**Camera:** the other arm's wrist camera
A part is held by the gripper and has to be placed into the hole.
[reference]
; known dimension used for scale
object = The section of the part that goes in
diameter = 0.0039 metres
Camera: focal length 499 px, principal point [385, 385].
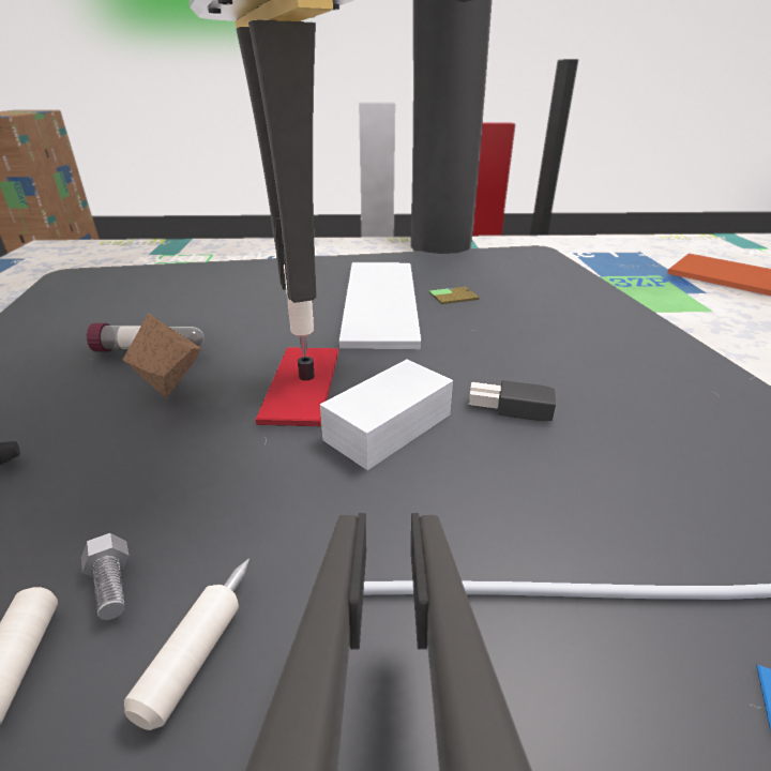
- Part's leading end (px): [304, 356]
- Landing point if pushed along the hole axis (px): [305, 359]
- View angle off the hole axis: 61°
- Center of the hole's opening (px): [305, 359]
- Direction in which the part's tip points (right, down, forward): [-0.01, 0.85, 0.53]
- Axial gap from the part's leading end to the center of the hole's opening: 1.8 mm
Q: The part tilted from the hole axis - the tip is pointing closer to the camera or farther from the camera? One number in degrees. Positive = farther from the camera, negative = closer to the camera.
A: 0
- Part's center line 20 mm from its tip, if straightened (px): [301, 323]
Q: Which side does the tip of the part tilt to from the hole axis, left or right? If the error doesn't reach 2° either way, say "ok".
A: ok
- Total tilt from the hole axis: 0°
